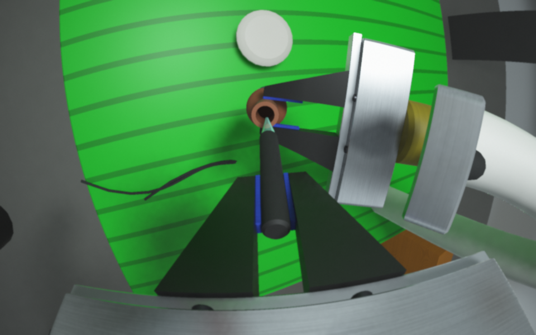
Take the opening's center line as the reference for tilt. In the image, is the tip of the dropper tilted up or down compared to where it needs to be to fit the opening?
up
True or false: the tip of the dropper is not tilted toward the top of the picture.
False
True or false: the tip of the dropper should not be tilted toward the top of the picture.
True
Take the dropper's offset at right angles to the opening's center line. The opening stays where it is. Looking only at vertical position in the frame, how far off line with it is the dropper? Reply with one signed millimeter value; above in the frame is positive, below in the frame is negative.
-1.8 mm
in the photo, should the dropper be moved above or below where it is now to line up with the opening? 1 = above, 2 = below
1
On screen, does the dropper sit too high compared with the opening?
No
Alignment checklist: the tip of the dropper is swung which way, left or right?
left
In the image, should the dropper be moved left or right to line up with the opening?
Left
